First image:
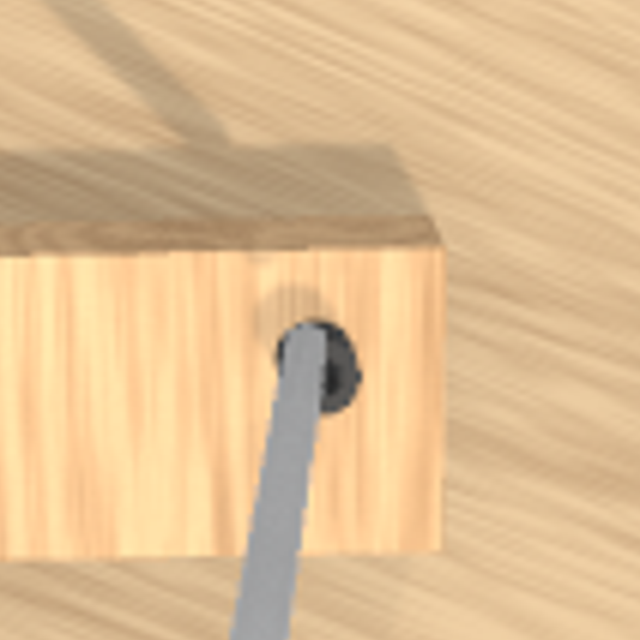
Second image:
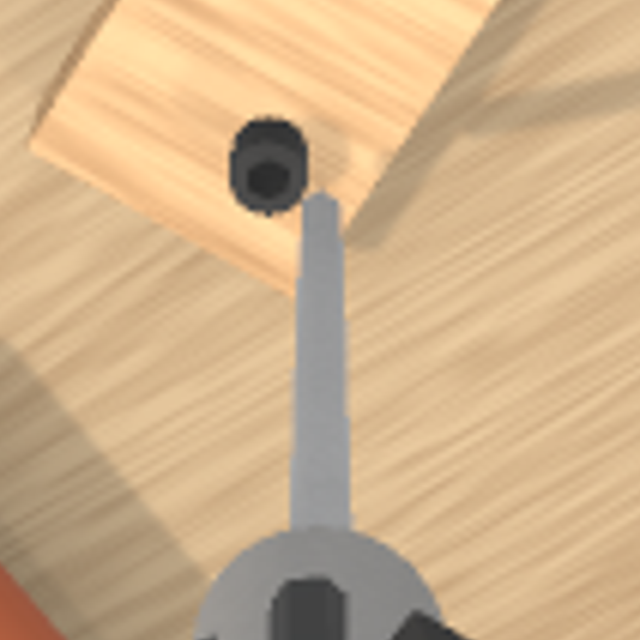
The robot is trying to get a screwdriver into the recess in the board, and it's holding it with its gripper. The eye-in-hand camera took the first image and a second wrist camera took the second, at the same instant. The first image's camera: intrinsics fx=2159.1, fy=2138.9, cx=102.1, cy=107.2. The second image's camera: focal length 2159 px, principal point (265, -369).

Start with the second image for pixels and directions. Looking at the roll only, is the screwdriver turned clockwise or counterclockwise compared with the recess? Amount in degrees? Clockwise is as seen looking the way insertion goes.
Can't tell exactly from this view: somewhere between 24° clockwise and 10° counterclockwise. I'd look again from closer, or from another side.
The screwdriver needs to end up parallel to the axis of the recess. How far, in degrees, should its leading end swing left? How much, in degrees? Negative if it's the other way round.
0
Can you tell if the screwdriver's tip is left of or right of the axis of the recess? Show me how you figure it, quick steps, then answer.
Leading end at (321, 210), recess at (268, 179)
Gap along the axis ≈ 3.2 mm
Pushed straight in, it lands at (320, 192)
Its miss has a component of 53.0 px right
Scale that way ≈ 11.4 px/mm
Offset = 53.0 / 11.4 = 4.6 mm
Final answer: right
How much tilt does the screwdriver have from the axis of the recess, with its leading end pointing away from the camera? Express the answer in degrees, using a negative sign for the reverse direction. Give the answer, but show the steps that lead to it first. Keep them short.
If it were straight, the screwdriver would be seen about 27° from end-on
It's seen about 17° from end-on
Its rear end leans 27 - 17 = 10° towards the camera, so its leading end points away from the camera
Final answer: 10
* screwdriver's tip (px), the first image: (307, 340)
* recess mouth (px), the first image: (320, 378)
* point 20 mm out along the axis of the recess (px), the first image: (343, 469)
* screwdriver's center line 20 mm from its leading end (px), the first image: (289, 451)
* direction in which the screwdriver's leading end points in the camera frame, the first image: [0.16, -0.32, 0.94]
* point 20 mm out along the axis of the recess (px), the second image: (262, 295)
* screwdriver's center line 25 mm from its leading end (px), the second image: (320, 311)
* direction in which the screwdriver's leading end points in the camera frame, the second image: [0.03, -0.03, 1.00]
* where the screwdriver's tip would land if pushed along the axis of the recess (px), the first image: (304, 328)
